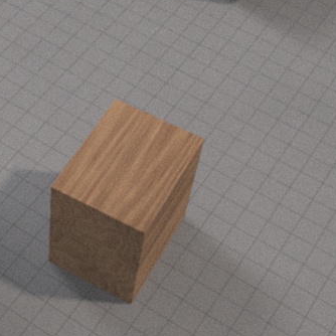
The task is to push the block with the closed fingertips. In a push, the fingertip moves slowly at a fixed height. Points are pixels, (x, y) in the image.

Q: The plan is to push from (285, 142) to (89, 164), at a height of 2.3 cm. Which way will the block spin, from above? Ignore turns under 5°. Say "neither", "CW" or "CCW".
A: CCW
